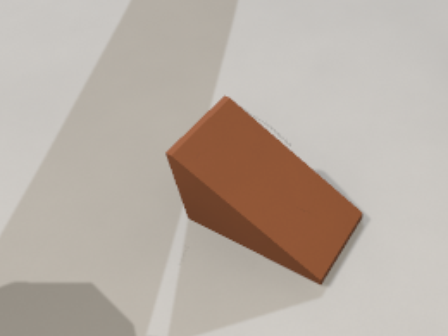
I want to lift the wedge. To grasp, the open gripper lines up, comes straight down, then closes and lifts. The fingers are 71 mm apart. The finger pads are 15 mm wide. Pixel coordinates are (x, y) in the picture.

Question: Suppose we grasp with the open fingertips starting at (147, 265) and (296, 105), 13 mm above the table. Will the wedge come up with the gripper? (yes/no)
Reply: yes
